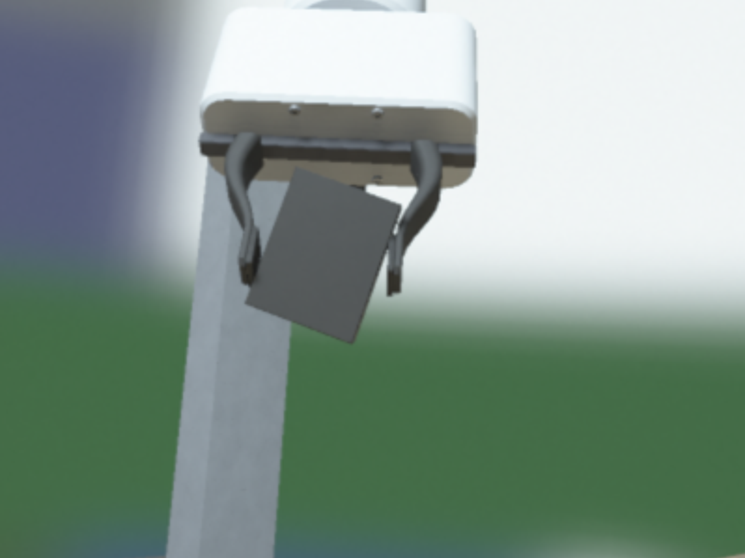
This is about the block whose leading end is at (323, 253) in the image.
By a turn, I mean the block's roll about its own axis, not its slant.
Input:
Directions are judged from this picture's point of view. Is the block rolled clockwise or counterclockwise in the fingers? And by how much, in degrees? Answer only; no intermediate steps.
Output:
17° clockwise
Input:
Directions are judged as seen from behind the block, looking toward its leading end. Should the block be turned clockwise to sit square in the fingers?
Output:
Yes
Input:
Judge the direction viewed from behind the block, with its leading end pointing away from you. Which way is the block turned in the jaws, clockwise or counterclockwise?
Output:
Counterclockwise
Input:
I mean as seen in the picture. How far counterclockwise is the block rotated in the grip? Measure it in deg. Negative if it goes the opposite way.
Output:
-17
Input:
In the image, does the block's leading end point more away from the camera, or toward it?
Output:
Toward
